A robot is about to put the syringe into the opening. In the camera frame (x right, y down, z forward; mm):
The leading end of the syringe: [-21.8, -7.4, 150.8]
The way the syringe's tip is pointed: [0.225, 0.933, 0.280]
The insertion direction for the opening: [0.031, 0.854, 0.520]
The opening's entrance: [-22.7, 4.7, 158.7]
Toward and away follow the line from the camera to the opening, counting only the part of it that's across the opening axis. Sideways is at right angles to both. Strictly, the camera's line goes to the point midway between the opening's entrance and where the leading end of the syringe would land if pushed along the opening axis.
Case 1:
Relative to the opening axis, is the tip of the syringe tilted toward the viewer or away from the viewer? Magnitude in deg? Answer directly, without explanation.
Toward, 16°
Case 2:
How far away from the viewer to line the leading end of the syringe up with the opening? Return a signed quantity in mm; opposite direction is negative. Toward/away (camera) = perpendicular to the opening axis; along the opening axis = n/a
0.7
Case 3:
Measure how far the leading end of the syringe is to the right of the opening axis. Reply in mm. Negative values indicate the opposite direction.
1.2
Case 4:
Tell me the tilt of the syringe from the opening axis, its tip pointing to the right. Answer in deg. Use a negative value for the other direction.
8
